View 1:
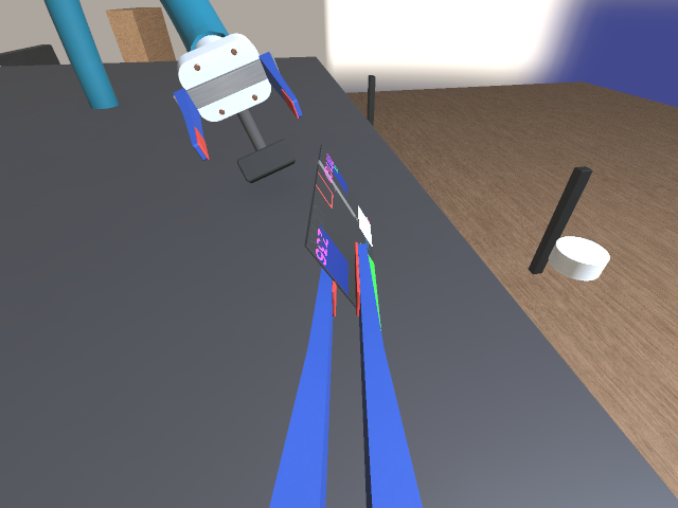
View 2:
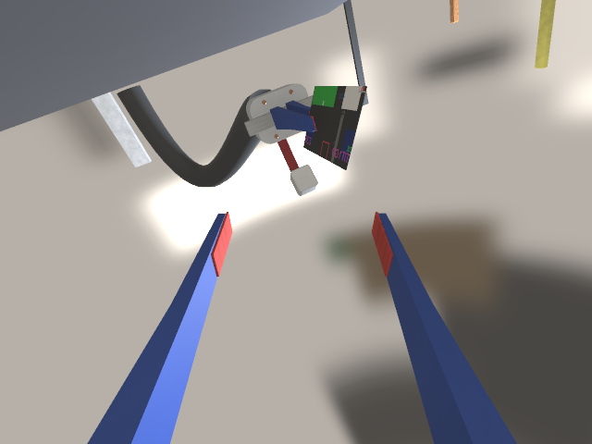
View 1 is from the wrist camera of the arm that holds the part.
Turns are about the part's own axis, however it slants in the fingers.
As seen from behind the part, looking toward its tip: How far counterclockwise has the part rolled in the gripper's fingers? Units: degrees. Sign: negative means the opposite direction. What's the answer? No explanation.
+30

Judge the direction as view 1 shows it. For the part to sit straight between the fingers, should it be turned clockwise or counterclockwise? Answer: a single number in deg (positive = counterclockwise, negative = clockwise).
-30

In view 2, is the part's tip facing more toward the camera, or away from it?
toward
